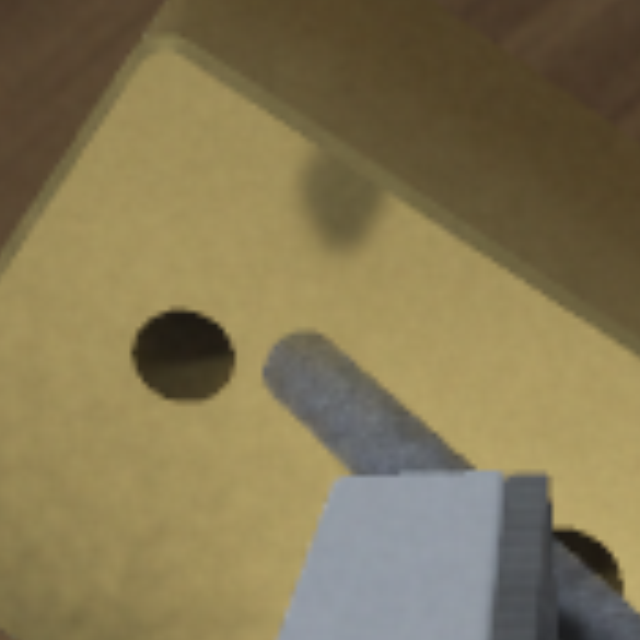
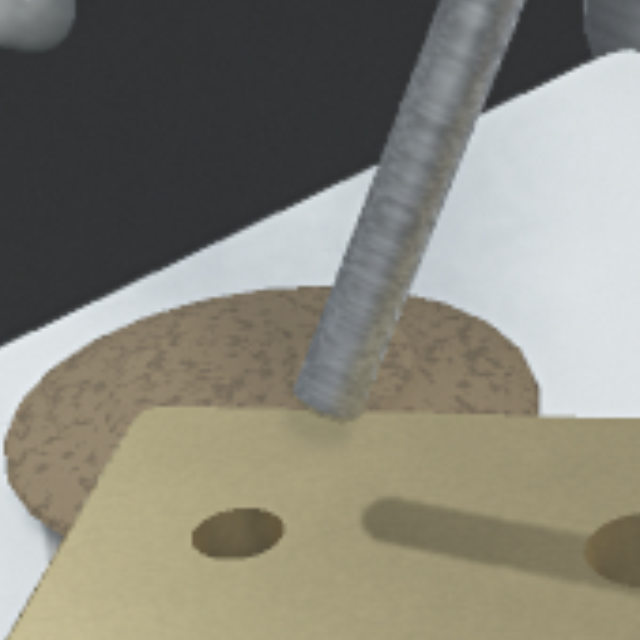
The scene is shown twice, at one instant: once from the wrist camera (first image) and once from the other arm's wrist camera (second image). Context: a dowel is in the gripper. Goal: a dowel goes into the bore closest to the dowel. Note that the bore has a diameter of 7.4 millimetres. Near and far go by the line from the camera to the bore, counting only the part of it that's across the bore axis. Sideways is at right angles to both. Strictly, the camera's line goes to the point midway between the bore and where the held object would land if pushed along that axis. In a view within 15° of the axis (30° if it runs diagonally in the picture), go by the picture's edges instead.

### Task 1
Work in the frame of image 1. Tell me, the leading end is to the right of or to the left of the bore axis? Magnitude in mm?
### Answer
7.6 mm right
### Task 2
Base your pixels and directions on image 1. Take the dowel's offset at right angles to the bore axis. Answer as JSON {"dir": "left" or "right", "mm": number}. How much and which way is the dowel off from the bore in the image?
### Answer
{"dir": "right", "mm": 7.6}
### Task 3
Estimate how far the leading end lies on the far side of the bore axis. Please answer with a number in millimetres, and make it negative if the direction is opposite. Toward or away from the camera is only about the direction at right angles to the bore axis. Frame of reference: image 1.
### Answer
-5.8
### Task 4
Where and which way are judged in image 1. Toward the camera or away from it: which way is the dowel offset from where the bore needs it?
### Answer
Toward
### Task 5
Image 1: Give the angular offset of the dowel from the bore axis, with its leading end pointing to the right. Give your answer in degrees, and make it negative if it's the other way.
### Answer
-27
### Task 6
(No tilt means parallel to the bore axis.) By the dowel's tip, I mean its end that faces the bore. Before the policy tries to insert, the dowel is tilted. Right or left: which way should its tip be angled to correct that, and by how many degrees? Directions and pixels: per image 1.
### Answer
Right, 27 degrees
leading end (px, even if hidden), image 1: (297, 364)
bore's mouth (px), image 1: (183, 356)
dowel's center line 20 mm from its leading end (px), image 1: (417, 474)
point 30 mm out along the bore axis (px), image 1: (101, 547)
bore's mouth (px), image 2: (237, 533)
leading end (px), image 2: (324, 409)
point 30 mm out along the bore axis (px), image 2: (173, 162)
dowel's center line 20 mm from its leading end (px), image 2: (419, 164)
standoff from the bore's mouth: 6.9 mm
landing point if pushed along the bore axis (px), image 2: (334, 486)
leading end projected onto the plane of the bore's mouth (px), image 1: (310, 326)
